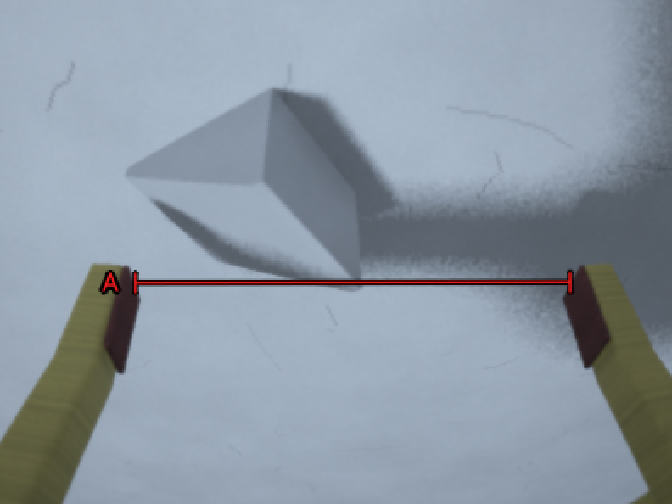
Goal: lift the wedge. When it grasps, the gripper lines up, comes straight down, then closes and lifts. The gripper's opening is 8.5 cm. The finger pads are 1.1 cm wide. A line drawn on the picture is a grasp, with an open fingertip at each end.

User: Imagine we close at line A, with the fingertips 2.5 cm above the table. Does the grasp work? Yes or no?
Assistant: No
